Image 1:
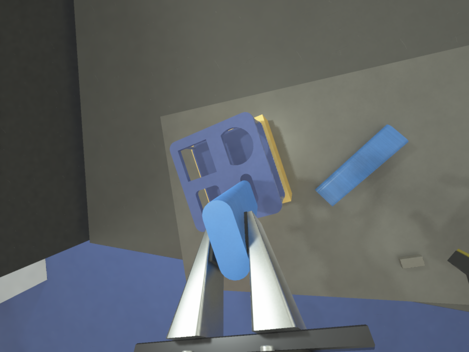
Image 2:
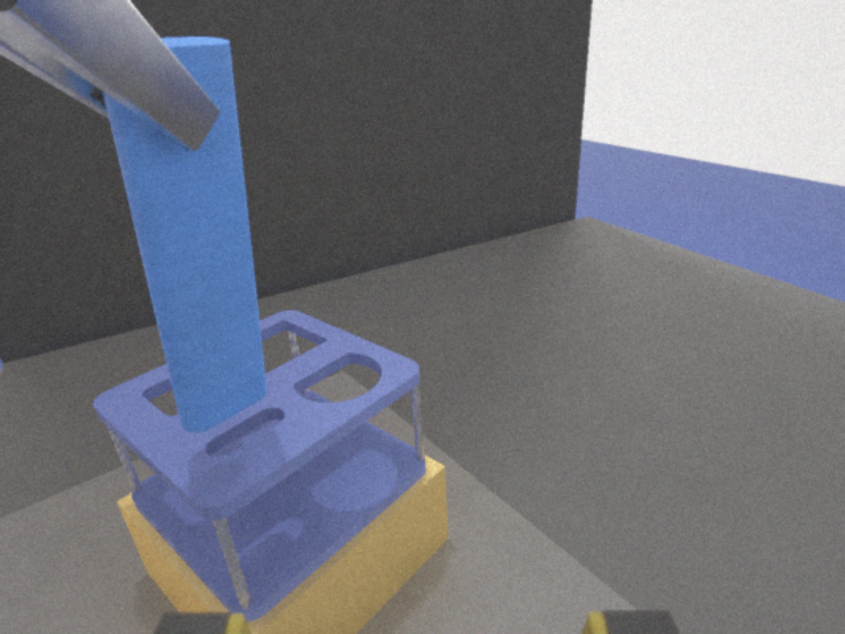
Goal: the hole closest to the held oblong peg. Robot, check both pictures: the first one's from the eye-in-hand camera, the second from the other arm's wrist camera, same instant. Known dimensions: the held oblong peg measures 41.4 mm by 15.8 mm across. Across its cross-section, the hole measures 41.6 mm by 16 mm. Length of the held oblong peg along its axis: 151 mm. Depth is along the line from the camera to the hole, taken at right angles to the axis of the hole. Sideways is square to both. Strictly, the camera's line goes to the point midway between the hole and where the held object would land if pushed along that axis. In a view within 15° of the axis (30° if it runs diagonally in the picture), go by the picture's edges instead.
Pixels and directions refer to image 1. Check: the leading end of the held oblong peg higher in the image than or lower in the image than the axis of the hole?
Lower
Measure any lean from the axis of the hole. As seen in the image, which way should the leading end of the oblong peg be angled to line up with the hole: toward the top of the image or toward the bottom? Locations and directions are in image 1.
top
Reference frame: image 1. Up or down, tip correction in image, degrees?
Up 4°
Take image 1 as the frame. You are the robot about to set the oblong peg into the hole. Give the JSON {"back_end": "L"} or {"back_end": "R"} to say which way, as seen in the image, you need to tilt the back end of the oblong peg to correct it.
{"back_end": "L"}
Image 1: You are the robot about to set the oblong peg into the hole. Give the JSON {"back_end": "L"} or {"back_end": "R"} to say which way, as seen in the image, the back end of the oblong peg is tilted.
{"back_end": "R"}
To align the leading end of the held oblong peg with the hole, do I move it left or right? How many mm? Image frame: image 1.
Left, 2 mm
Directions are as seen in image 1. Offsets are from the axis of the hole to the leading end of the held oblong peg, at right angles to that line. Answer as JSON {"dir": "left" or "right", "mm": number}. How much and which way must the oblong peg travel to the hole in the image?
{"dir": "left", "mm": 2}
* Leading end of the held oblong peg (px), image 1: (247, 196)
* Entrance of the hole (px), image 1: (249, 189)
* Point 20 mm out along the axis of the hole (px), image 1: (245, 191)
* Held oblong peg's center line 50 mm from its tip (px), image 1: (244, 204)
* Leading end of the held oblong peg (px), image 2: (225, 405)
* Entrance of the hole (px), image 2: (246, 430)
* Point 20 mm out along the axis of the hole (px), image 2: (237, 397)
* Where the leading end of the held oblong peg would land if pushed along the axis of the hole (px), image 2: (234, 438)
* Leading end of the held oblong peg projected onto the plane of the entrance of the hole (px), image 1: (251, 193)
